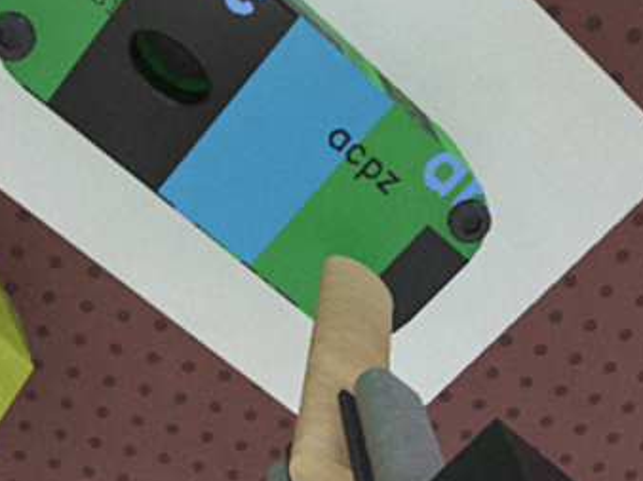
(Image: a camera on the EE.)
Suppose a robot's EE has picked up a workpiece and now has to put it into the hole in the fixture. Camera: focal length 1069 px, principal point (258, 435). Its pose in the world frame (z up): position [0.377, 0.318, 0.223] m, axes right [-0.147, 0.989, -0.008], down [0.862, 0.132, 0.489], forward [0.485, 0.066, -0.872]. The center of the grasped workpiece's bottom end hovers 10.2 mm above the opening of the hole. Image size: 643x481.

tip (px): (357, 286)
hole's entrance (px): (169, 70)
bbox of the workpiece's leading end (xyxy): [322, 255, 392, 316]
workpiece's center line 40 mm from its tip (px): (342, 433)
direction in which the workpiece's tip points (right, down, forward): [0.12, -0.57, 0.81]
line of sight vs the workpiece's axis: 27°
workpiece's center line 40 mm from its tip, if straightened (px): (381, 407)
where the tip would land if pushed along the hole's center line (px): (353, 263)
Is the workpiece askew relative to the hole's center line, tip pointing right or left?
right
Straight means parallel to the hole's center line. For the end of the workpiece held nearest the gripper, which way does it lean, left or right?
left
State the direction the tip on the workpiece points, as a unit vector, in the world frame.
[-0.12, 0.10, -0.99]
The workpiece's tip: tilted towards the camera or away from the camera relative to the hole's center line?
towards
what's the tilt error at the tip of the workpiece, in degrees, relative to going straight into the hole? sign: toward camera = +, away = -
+6°
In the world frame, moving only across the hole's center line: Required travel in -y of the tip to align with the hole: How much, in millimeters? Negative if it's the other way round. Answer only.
32.9
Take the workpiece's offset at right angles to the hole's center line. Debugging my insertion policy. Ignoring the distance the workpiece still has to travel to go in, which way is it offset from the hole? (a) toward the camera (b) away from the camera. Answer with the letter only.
b
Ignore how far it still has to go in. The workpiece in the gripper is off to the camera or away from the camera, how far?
Away from the camera, 30.1 mm.
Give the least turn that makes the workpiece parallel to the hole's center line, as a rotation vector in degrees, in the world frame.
[-6, -7, 0]
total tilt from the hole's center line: 9°
